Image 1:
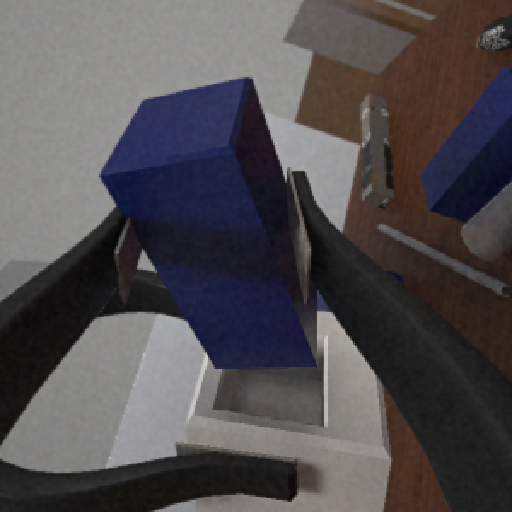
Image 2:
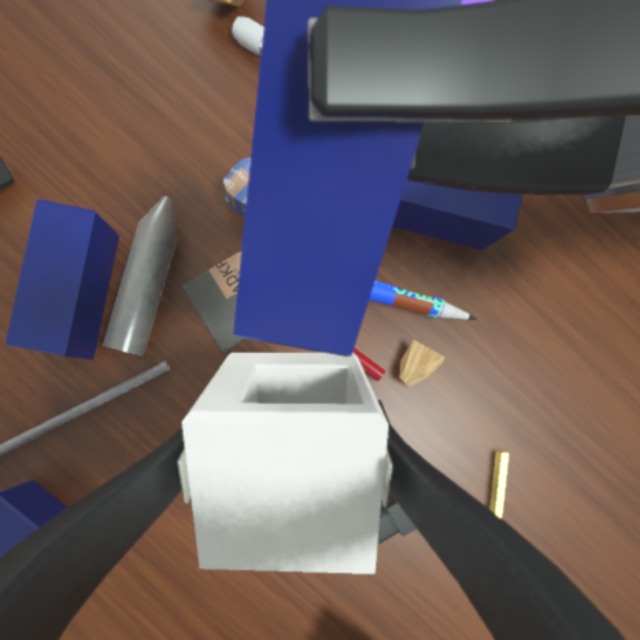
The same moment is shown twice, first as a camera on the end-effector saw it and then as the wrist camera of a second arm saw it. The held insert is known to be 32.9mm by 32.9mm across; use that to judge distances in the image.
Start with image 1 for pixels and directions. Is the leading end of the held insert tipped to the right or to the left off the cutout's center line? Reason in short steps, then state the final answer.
Leading end at (270, 322)
50 mm back along its center line: (223, 217)
If it were straight, that would be at (268, 195)
The difference has a component of 44.4 px to the left
At about 3.47 px/mm, that's 44.4 / 3.47 = 12.8 mm
Its tail end leans asin(12.8 / 50) = 15° that way, so its leading end points to the right
=> right

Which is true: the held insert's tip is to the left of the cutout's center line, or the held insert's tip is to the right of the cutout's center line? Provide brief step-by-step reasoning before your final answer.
Leading end at (270, 322), cutout at (274, 369)
Gap along the axis ≈ 19.8 mm
Pushed straight in, it lands at (270, 363)
Its miss has a component of 3.8 px to the left
Scale that way ≈ 2.84 px/mm
Offset = 3.8 / 2.84 = 1.3 mm
=> left

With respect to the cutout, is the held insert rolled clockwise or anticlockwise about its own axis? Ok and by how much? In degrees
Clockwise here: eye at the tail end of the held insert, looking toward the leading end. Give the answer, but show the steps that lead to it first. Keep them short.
Across its leading end, its midline runs from (227, 324) to (314, 320)
Matched to the cutout, that would run from (227, 324) to (314, 320)
So it's rolled about 0°
=> 0 deg

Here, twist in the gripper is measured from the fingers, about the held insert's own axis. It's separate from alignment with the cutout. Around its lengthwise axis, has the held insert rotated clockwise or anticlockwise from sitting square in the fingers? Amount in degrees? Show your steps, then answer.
Across its leading end, its midline runs from (227, 324) to (314, 320)
Square in the fingers, that would run from (227, 330) to (314, 314)
So it's rolled about 9° clockwise
=> 9 deg clockwise

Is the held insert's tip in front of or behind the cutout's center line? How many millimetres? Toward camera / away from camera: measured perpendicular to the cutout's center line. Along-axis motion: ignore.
2.2 mm behind

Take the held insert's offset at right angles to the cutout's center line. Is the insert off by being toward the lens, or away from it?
Away from the lens, 2.2 mm.

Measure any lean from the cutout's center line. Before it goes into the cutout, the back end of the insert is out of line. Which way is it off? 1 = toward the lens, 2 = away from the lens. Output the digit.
1
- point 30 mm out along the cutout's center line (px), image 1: (274, 304)
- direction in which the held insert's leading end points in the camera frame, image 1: [0.32, 0.79, 0.52]
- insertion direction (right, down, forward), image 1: [0.05, 0.91, 0.42]
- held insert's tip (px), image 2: (294, 323)
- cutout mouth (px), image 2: (301, 381)
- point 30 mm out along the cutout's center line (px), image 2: (301, 289)
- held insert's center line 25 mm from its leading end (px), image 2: (311, 241)
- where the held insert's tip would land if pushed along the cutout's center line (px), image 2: (295, 383)

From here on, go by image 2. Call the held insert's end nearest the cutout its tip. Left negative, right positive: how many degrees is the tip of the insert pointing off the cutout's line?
-11°

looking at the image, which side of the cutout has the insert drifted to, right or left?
left

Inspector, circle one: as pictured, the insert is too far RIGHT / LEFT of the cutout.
Left
